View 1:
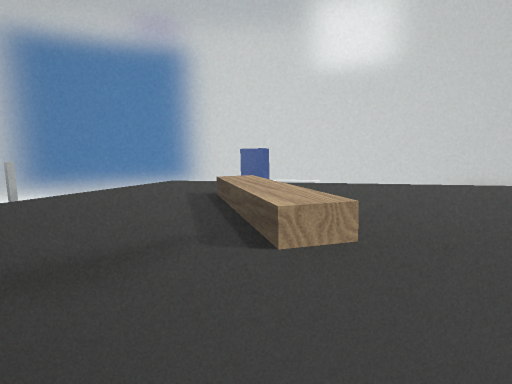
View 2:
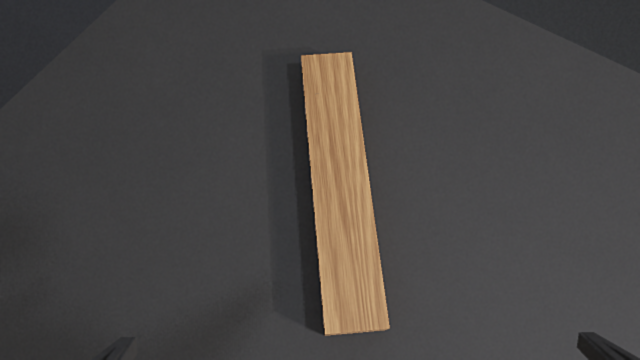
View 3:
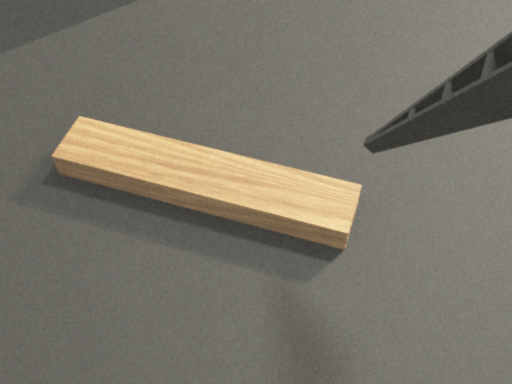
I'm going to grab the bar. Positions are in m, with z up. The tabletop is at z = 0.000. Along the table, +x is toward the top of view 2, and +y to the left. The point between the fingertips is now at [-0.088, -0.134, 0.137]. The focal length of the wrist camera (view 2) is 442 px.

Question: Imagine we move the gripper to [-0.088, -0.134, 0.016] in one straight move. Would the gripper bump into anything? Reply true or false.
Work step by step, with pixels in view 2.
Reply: Path of the gripper's tip: [358, 342] to [336, 351]
Height above the table: 0.137 m to 0.016 m
Nothing is in the way.
Answer: false

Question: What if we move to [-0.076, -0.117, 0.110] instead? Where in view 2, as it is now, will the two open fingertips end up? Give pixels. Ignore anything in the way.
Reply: [119, 306] and [465, 303]
